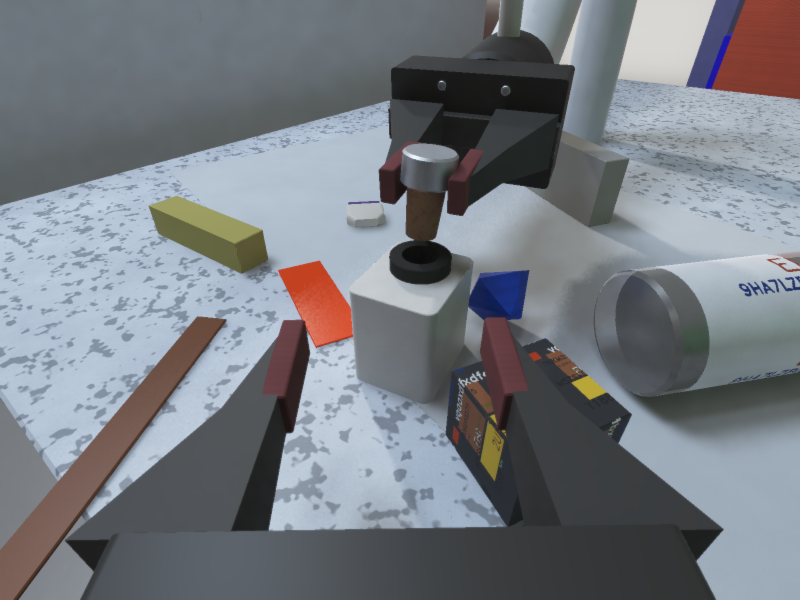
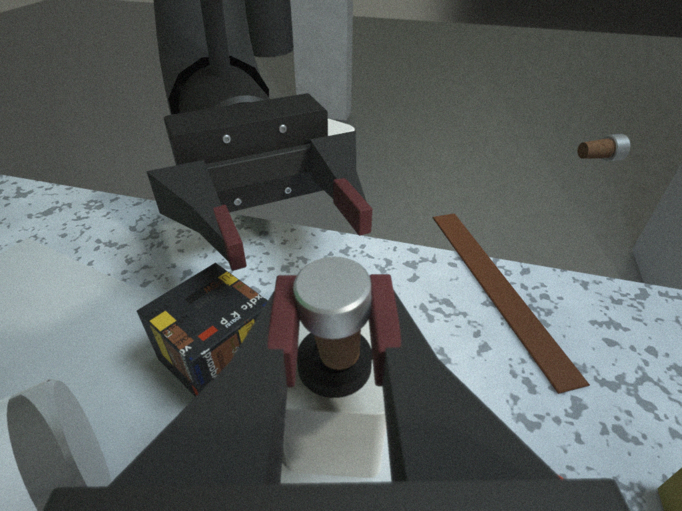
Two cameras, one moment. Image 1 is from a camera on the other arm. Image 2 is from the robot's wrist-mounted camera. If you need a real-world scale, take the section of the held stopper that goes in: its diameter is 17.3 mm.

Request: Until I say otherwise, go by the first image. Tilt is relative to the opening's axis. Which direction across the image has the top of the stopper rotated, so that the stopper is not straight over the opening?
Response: Right

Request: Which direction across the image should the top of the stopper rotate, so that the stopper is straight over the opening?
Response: Left

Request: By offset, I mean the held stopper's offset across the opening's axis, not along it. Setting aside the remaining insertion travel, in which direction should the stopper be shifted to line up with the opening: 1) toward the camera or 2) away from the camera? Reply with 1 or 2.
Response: 1

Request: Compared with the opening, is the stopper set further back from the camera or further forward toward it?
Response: Further back

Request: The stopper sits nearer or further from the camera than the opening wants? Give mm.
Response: Further, 5.5 mm.

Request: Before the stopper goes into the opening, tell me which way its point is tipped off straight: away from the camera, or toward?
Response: Toward

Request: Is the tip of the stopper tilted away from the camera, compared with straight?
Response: No
